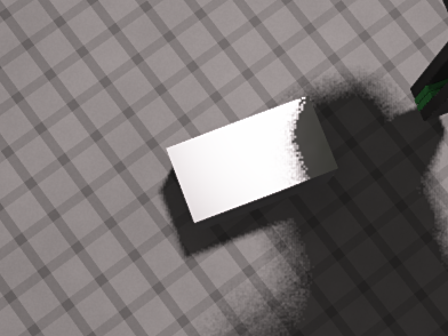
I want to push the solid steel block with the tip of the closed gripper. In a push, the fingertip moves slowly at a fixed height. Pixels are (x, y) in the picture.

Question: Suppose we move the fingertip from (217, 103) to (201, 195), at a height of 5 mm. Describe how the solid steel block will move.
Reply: It slides, and turns counterclockwise by about 40° (seen from above).

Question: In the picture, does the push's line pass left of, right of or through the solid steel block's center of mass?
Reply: Left of it

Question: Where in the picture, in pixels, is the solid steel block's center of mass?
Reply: (251, 166)

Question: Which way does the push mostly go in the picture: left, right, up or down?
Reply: down
